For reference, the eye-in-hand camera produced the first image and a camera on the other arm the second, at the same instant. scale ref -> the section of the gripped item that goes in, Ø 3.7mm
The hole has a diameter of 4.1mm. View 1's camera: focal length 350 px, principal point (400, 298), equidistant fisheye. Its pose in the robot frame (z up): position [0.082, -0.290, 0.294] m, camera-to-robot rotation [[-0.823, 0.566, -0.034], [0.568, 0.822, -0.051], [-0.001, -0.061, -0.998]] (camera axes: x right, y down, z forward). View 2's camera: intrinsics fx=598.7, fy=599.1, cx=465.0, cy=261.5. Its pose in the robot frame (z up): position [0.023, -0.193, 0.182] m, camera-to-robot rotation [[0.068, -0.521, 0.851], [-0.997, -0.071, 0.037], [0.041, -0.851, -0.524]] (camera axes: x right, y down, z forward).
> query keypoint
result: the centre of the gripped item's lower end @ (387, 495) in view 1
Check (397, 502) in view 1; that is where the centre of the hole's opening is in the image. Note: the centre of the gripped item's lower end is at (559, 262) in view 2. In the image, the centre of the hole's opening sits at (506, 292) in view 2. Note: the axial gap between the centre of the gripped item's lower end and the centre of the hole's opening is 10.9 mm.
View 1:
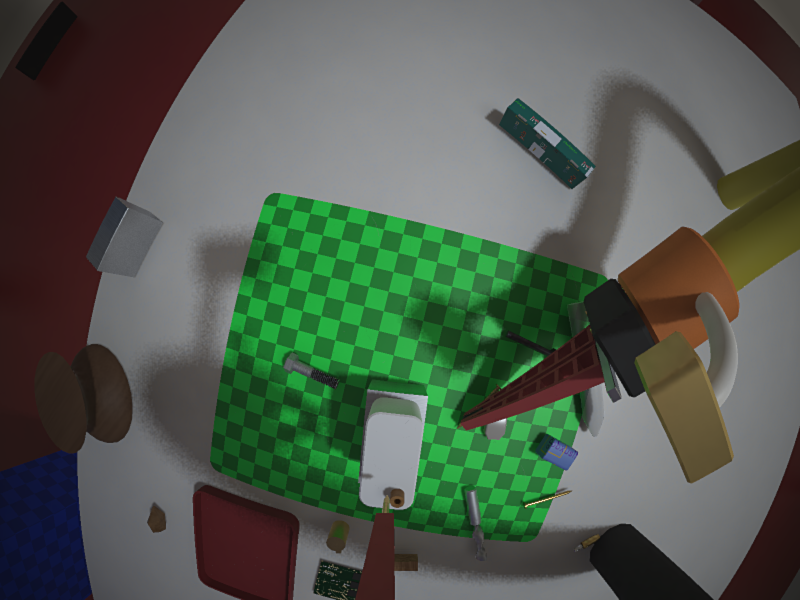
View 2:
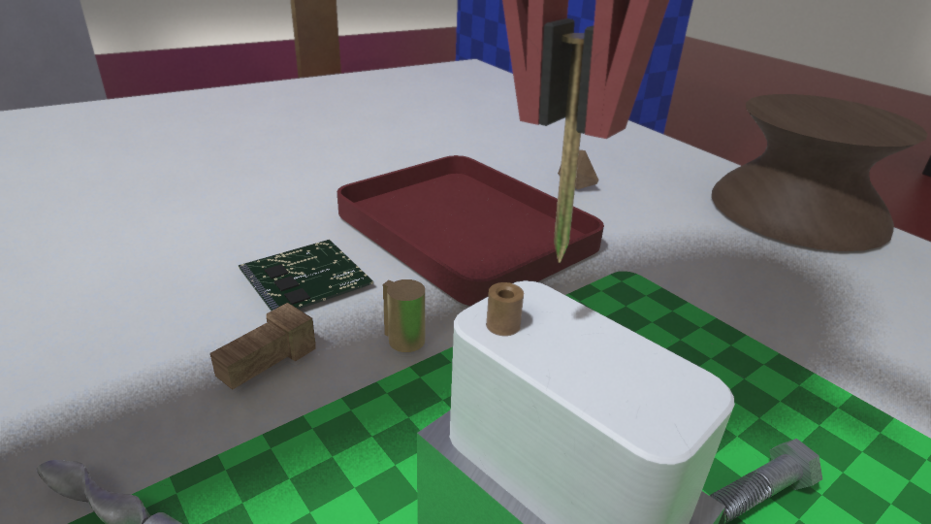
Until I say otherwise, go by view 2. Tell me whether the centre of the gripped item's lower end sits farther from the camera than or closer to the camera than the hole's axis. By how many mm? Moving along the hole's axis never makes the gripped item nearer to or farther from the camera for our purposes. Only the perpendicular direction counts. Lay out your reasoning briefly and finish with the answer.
View 2: leading end at (559, 262), hole at (506, 292)
View 1: leading end at (387, 495), hole at (397, 502)
Let g be the gap along the axis, d the offset away from view 2's camera, and s the offset to the right in view 2
s ≈ 12.1 mm
In view 2 it looks 8.4 mm out along the axis: 0.83 g + 0.56 d - 0.03 s = 8.4
In view 1 it looks -5.7 mm across the axis (right is positive): -0.86 d - 0.51 s = -5.7
Solving: g = 10.9 mm, d = -0.5 mm
Final answer: closer, 0.5 mm

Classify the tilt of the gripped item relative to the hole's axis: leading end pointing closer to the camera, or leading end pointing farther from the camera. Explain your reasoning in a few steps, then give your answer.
Leading end at (559, 262)
50 mm back along its center line: (581, 43)
If it were straight, that would be at (590, 46)
The difference has a component of 2.6 px farther from the camera
At about 1.04 px/mm, that's 2.6 / 1.04 = 2.5 mm
Its rear end leans asin(2.5 / 50) = 3° that way, so its leading end points closer to the camera
Final answer: closer

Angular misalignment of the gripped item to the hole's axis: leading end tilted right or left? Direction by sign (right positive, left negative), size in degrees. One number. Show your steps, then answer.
Leading end at (559, 262)
50 mm back along its center line: (581, 43)
If it were straight, that would be at (590, 46)
The difference has a component of 8.5 px left
At about 5.08 px/mm, that's 8.5 / 5.08 = 1.7 mm
Its rear end leans asin(1.7 / 50) = 2° that way, so its leading end points right
Final answer: 2
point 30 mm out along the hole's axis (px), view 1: (396, 527)
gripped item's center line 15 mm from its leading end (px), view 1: (385, 509)
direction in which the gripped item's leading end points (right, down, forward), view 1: [0.03, 0.01, 1.00]
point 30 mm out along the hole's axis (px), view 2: (516, 183)
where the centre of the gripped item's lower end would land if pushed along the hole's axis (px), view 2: (553, 299)
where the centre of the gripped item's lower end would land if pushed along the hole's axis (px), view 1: (388, 487)

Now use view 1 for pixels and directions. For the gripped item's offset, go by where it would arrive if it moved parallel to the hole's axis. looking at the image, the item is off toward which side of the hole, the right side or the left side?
the left side
